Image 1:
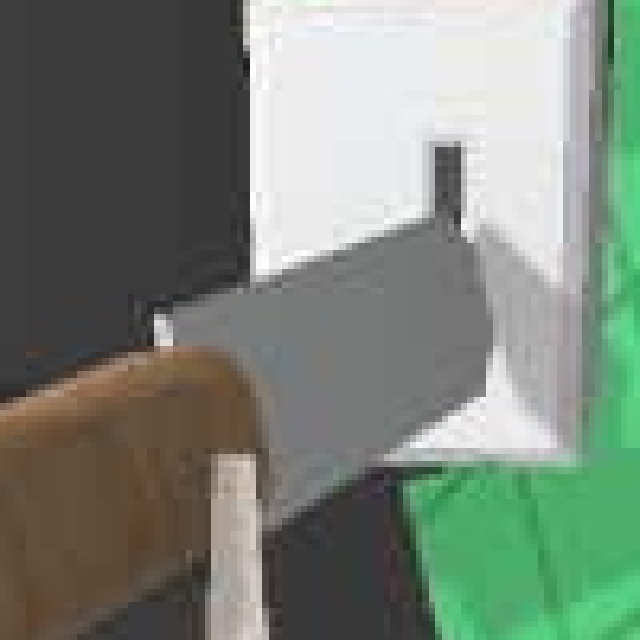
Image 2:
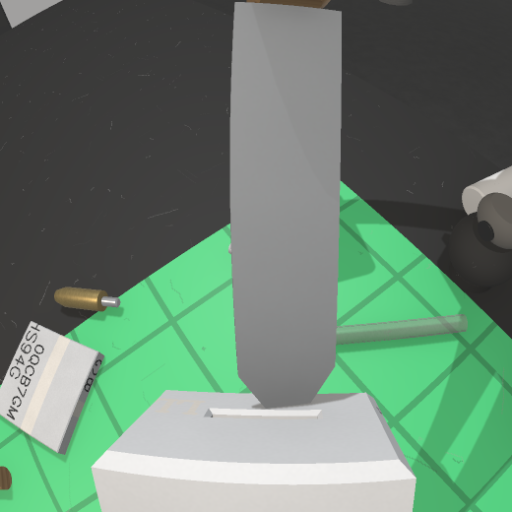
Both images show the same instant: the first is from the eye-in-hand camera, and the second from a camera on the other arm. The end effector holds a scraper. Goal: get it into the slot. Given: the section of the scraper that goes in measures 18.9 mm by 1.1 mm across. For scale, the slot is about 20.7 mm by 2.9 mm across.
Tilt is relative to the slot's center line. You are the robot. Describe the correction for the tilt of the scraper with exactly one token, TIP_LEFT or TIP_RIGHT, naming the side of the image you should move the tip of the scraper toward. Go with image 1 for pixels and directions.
TIP_LEFT

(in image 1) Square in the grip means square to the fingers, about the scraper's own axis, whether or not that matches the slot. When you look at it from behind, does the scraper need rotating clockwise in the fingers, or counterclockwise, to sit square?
clockwise

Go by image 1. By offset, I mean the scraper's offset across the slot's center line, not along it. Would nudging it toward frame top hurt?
No

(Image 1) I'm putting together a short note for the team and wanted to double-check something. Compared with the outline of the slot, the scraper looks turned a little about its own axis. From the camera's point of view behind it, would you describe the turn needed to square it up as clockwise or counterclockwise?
Clockwise

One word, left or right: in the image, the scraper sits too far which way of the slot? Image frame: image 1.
right

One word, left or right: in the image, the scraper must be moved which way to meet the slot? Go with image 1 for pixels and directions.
left
